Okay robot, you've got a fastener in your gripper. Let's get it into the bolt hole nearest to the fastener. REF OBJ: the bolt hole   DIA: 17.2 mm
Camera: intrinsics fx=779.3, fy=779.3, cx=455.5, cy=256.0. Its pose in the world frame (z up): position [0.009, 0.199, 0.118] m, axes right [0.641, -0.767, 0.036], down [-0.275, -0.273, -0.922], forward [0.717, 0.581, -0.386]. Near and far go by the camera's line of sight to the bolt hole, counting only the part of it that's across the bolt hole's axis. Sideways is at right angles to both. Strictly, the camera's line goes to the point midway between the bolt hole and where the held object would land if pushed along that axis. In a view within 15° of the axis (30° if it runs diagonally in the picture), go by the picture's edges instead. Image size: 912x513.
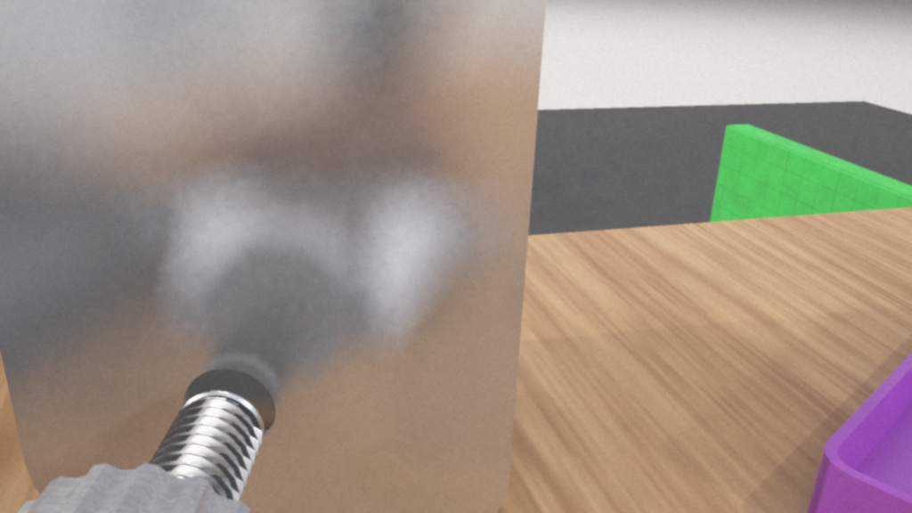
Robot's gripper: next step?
It's lined up and straight, so slide it straight in.
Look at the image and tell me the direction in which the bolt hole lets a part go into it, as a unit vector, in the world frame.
[0.77, 0.63, 0.00]
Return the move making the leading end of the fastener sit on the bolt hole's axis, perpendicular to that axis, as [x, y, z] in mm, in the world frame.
[-0.1, 0.1, -0.1]
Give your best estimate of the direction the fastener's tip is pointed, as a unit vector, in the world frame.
[0.77, 0.64, 0.00]
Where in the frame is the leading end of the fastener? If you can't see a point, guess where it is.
(222, 425)
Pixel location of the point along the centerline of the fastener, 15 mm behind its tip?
(195, 479)
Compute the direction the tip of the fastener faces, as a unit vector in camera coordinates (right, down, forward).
[0.01, -0.39, 0.92]
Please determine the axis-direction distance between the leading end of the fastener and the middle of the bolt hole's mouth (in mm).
5.5 mm
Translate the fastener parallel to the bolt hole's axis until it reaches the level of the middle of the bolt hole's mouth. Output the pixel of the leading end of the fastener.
(230, 408)
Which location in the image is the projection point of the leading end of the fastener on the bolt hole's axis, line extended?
(221, 426)
